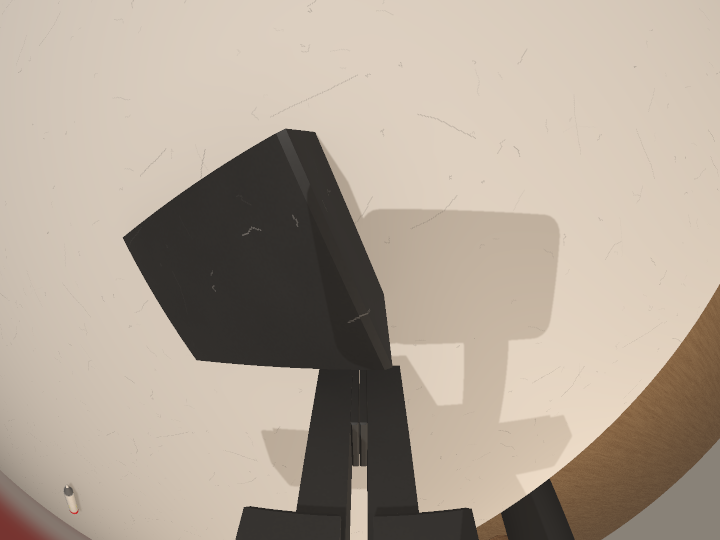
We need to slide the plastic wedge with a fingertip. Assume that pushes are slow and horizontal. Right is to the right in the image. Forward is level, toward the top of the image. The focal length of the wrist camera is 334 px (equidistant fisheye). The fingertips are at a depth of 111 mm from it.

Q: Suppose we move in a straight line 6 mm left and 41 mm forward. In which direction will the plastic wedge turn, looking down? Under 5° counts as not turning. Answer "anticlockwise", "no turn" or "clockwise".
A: anticlockwise
